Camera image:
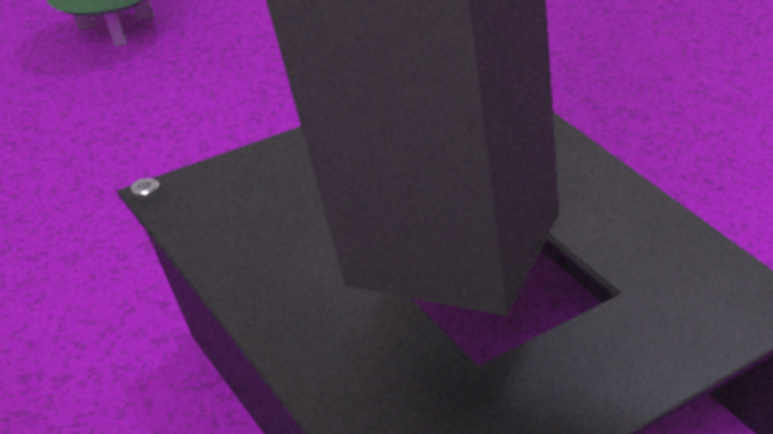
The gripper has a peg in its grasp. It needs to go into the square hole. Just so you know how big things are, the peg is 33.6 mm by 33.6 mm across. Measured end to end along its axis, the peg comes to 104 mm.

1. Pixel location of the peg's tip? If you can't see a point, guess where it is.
(456,248)
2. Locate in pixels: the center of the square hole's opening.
(503,283)
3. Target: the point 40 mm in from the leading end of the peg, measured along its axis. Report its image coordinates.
(427,66)
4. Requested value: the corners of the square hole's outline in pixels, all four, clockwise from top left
(391,274), (524,216), (616,292), (478,362)
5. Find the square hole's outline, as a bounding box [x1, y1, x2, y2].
[391, 216, 616, 362]
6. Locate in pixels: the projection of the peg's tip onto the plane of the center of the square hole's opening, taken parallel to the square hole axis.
(464,300)
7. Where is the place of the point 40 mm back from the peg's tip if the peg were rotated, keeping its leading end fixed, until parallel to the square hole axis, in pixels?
(428,65)
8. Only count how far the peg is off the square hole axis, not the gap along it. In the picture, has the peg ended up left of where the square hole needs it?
Yes
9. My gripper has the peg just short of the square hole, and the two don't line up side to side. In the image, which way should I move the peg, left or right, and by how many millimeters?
Right, 8.7 mm
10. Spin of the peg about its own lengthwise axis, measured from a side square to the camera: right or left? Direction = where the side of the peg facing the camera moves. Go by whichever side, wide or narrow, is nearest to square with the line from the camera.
Left
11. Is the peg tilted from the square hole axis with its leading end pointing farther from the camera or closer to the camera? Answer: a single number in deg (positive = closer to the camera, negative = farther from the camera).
-1
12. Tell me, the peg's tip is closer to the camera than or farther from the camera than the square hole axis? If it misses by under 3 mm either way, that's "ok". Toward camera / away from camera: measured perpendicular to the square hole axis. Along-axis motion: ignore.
Closer
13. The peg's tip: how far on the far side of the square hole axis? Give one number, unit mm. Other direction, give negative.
-4.5
